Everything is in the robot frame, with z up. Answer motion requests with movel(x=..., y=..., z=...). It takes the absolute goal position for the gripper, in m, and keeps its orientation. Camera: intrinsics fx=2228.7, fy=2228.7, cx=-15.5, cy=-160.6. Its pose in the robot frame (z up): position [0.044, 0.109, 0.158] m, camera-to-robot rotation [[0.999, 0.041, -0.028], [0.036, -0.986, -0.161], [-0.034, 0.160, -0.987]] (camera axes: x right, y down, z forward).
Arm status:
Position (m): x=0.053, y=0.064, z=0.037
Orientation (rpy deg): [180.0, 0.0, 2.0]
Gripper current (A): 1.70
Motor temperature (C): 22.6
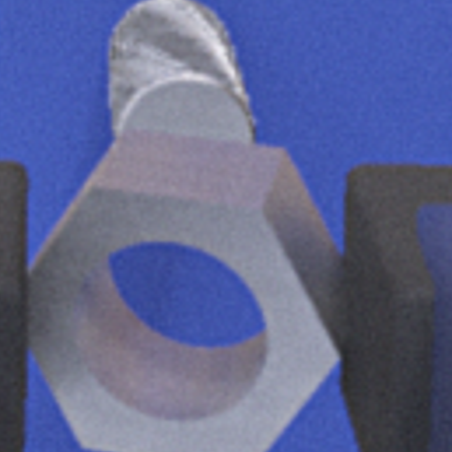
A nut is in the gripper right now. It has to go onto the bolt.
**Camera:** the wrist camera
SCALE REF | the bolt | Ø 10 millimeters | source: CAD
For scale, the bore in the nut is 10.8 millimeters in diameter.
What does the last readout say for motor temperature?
22.6 C
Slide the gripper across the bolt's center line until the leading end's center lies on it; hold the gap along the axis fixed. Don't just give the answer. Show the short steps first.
Now at x=0.053, y=0.064, z=0.037
Move by x=0.001, y=0.000, z=0.000
x: 0.053 + 0.001 = 0.054
y: 0.064 + 0.000 = 0.064
z: 0.037 + 0.000 = 0.037
Answer: movel(x=0.054, y=0.064, z=0.037)
